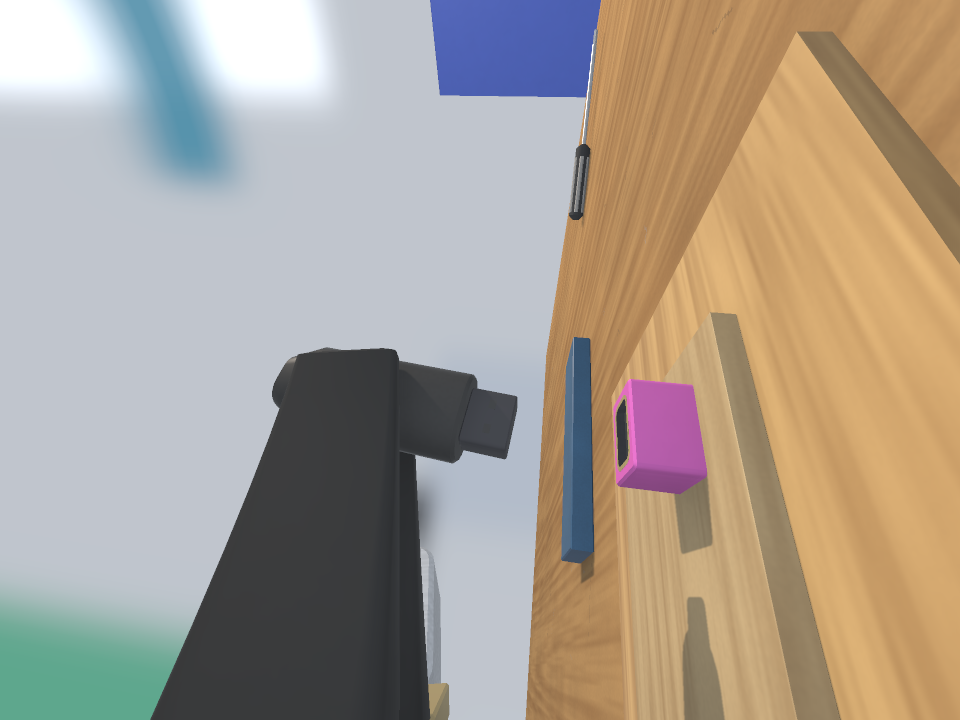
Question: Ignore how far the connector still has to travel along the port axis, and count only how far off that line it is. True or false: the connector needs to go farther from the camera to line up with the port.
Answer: True

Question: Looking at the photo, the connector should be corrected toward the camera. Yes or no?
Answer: No

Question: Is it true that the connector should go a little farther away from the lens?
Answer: Yes

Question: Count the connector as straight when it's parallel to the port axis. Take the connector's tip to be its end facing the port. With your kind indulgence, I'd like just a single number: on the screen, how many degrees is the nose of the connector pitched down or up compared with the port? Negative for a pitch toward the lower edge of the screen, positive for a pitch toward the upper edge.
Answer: -5°

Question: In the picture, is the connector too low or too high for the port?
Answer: It's too low in the picture.

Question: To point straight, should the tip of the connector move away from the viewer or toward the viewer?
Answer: away

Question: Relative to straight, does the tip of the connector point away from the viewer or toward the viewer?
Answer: toward
